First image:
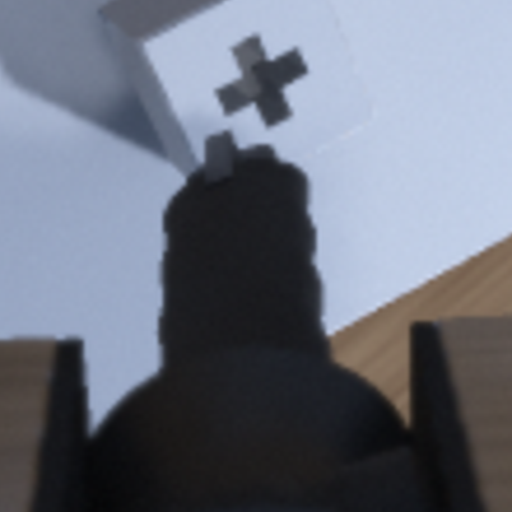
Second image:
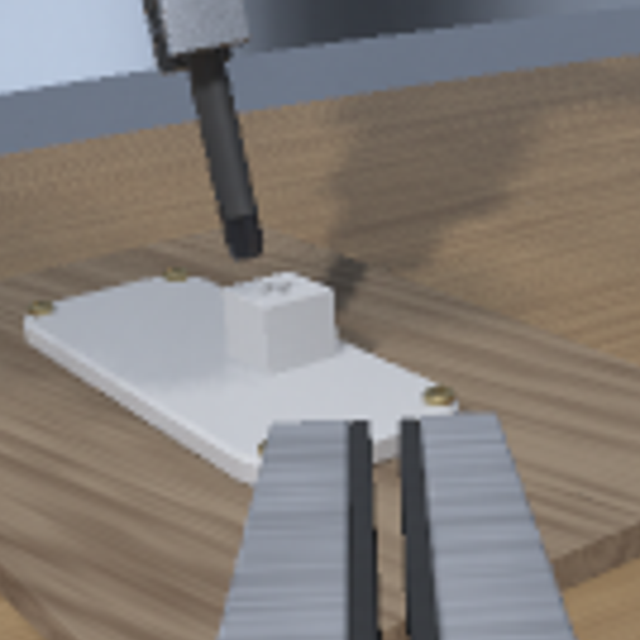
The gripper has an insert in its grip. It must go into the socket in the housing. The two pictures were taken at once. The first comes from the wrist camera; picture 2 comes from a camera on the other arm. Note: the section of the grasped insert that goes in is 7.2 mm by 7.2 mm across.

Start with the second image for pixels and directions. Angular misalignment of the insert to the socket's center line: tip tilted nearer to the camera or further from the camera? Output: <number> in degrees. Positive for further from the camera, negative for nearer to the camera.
-15

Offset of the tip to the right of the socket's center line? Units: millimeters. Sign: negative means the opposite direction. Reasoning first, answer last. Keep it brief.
Tip at [248, 259], socket at [277, 288]
Gap along the axis ≈ 5.2 mm
Pushed straight in, it lands at [250, 284]
Its miss has a component of 26.6 px to the left
Scale that way ≈ 5.17 px/mm
Offset = 26.6 / 5.17 = 5.1 mm
Final answer: -5.1

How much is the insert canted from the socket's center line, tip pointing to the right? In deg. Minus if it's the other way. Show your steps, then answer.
Tip at [248, 259]
30 mm back along its center line: [215, 107]
If it were straight, that would be at [237, 106]
The difference has a component of 23.3 px to the left
At about 5.25 px/mm, that's 23.3 / 5.25 = 4.4 mm
Its back end leans asin(4.4 / 30) = 8° that way, so its tip points to the right
Final answer: 8

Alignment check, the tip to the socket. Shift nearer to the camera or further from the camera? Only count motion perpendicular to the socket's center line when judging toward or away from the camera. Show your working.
The second image: tip at [248, 259], socket at [277, 288]
The first image: tip at [234, 160], socket at [262, 82]
Let g be the gap along the axis, d the offset away from the second image's camera, and s the offset to the right in the second image
s ≈ -5.1 mm
In the second image it looks 6.0 mm out along the axis: 0.95 g + 0.3 d = 6.0
In the first image it looks 1.9 mm out along the axis: 0.38 g - 0.78 d - 0.49 s = 1.9
Solving: g = 5.3 mm, d = 3.3 mm
Final answer: Nearer

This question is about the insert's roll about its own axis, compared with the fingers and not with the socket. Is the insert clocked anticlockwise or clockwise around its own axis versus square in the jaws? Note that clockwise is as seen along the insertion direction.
Anticlockwise
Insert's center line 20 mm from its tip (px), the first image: [238, 277]
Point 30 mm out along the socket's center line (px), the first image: [403, 187]
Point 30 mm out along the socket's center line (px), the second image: [267, 135]
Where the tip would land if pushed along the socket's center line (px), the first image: [215, 143]
